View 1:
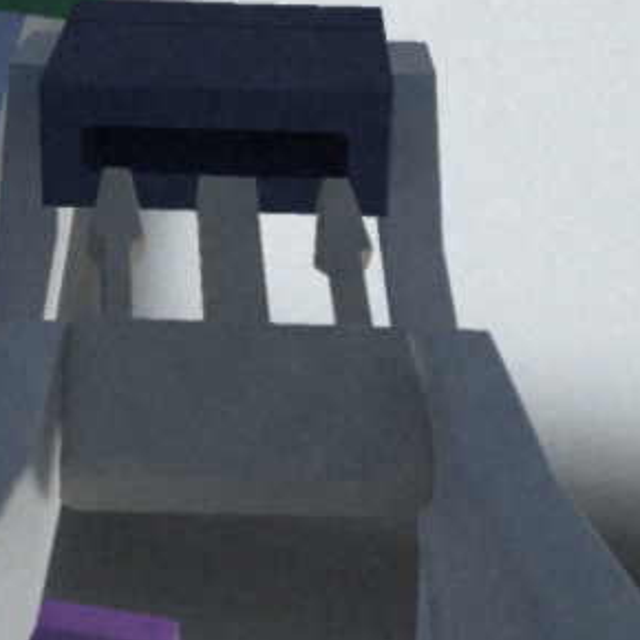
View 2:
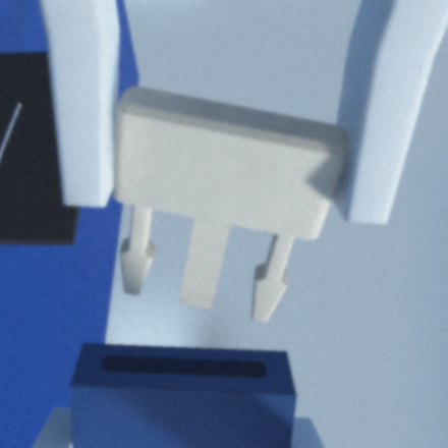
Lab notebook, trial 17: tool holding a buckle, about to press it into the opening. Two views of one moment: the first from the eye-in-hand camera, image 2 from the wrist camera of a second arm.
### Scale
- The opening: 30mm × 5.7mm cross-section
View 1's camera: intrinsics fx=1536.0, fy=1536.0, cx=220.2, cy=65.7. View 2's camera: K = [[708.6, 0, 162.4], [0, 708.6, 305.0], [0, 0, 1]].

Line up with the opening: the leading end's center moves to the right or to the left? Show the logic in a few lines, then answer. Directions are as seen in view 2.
Leading end at (196, 299), opening at (183, 366)
Gap along the axis ≈ 12.8 mm
Pushed straight in, it lands at (193, 361)
Its miss has a component of 9.7 px to the right
Scale that way ≈ 5.45 px/mm
Offset = 9.7 / 5.45 = 1.8 mm
=> Left

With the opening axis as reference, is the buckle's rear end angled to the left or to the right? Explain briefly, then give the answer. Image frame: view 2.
Leading end at (196, 299)
30 mm back along its center line: (226, 157)
If it were straight, that would be at (204, 128)
The difference has a component of 21.9 px to the right
At about 6.59 px/mm, that's 21.9 / 6.59 = 3.3 mm
Its rear end leans asin(3.3 / 30) = 6° that way, so its leading end points to the left
=> Right

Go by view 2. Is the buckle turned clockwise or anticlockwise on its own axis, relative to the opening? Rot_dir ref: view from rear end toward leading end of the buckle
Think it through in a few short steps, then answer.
Across its leading end, its midline runs from (125, 284) to (267, 314)
Matched to the opening, that would run from (124, 290) to (268, 308)
So it's rolled about 6° clockwise
=> Clockwise

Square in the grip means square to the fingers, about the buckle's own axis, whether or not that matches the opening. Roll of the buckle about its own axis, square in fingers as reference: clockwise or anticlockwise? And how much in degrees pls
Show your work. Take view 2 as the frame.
Across its leading end, its midline runs from (125, 284) to (267, 314)
Square in the fingers, that would run from (124, 290) to (267, 308)
So it's rolled about 7° clockwise
=> Clockwise, 7 degrees

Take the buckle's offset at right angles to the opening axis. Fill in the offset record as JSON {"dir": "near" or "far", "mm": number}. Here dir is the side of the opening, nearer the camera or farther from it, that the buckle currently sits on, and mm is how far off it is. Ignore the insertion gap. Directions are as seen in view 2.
{"dir": "far", "mm": 1.7}

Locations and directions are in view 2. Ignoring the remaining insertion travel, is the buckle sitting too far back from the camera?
Yes.

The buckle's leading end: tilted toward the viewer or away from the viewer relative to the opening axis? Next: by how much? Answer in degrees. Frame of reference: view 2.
Away, 20 degrees

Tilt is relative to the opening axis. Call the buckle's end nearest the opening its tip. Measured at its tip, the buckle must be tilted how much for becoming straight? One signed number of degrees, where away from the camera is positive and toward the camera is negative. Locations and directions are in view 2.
-20°
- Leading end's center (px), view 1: (225, 187)
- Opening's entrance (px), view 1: (214, 152)
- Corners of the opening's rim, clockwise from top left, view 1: (80, 124), (350, 132), (347, 179), (81, 171)
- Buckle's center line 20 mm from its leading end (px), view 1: (237, 338)
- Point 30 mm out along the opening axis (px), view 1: (197, 281)
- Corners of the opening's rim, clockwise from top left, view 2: (103, 354), (264, 361), (267, 378), (99, 371)
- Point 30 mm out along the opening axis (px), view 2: (189, 209)
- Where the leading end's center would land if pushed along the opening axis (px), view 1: (230, 139)
